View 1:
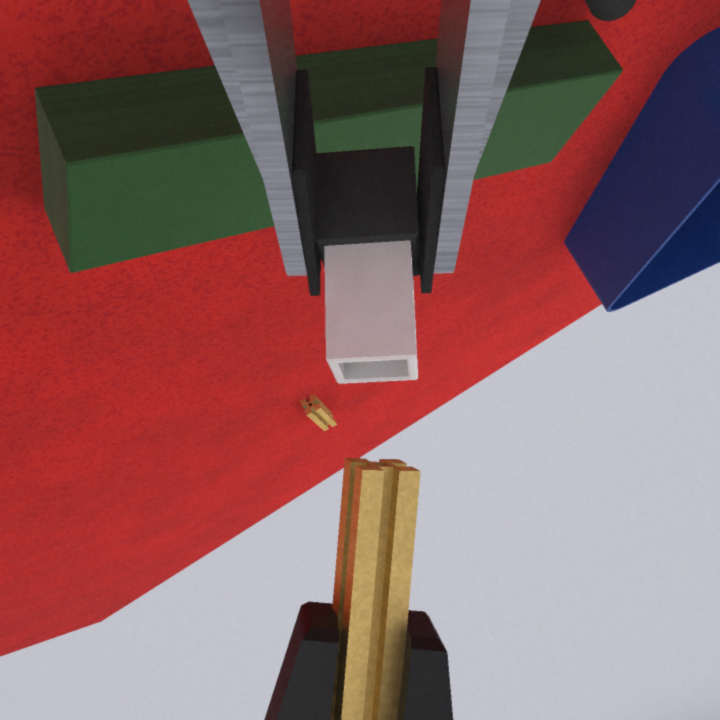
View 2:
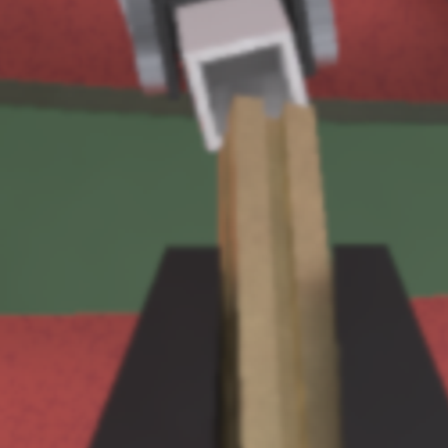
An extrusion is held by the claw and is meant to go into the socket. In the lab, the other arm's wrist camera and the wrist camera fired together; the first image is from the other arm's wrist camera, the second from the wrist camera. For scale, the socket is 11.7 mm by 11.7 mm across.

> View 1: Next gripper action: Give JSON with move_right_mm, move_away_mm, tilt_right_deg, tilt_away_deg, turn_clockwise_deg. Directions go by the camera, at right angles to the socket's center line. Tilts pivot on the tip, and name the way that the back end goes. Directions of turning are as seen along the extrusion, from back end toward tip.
{"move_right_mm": -0.7, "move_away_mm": 1.4, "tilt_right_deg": 7, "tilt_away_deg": -19, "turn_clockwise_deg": -24}

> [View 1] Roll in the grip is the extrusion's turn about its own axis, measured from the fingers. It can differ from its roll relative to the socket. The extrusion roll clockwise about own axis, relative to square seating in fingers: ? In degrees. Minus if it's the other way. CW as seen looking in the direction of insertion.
13

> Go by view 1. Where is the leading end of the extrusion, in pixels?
[381, 464]

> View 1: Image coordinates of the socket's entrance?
[374, 371]

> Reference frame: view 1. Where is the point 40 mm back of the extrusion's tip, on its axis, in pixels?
[361, 697]

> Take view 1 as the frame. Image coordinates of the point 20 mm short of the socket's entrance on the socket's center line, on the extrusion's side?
[378, 486]

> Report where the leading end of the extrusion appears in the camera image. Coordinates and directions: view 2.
[265, 129]

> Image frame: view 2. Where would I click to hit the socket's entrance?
[248, 92]

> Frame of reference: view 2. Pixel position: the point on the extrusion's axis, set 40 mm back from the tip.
[278, 389]

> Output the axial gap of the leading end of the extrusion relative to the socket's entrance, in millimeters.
16.6 mm

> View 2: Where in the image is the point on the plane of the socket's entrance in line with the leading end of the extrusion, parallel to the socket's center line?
[252, 82]

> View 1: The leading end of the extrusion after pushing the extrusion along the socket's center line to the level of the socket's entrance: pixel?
[378, 368]

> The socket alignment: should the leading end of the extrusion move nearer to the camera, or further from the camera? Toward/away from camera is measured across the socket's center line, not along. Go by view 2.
further
